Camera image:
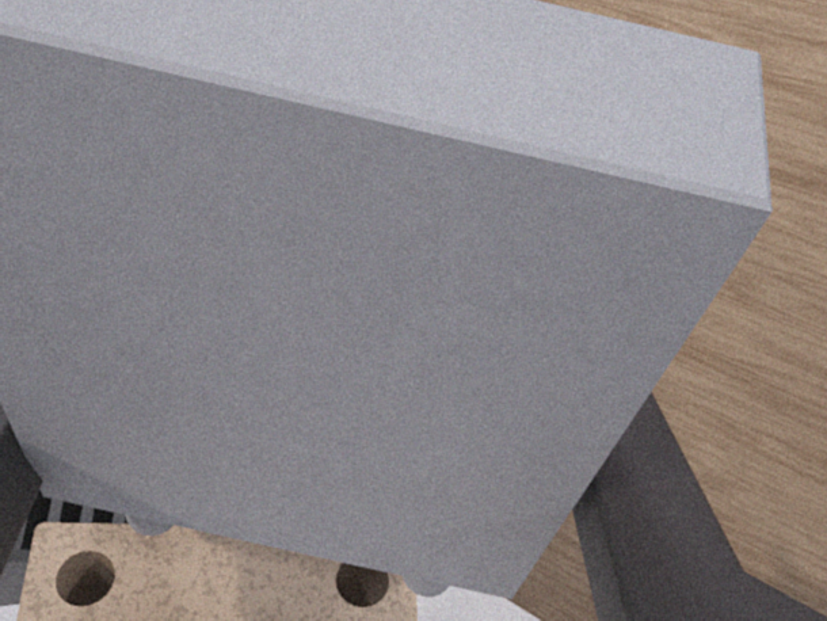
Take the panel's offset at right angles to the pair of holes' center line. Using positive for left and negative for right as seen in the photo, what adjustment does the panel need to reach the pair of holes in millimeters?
+7.3 mm

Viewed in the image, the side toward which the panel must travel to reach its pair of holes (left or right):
Left

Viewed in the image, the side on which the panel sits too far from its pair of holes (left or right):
Right

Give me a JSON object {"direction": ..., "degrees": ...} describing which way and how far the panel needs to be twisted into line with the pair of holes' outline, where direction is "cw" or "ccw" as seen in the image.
{"direction": "ccw", "degrees": 12}

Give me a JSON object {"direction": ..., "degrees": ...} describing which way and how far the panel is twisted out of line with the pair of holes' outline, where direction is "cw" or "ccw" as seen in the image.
{"direction": "cw", "degrees": 12}

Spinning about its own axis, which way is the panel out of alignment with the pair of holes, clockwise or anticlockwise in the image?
It's out clockwise.

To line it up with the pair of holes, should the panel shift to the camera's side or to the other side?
the camera's side

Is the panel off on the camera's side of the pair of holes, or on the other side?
the other side

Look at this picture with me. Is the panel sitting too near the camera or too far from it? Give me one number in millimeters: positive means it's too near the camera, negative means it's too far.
-2.0 mm

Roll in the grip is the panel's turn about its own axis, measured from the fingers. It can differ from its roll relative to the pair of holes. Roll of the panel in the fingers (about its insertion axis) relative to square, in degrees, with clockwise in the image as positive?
12°

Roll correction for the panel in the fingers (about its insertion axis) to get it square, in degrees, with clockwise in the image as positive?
-12°
